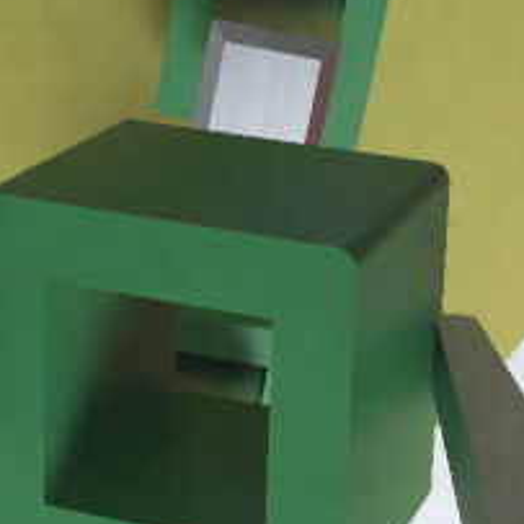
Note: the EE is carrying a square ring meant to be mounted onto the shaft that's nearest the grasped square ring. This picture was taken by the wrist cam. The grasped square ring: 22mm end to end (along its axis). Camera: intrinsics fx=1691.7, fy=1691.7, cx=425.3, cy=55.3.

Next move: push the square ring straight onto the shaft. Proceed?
No. Tilt the square ring's rear end 20° to the right, pivoting on its leading end. Turn it 9° clockwise, as seen from its rear end. Shift the square ring 3.6 mm to the left. Then push it straight on.
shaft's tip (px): (264, 97)
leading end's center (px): (273, 308)
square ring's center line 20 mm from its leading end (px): (165, 405)
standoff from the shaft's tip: 63.9 mm
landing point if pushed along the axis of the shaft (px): (294, 100)
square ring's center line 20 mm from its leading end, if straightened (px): (262, 417)
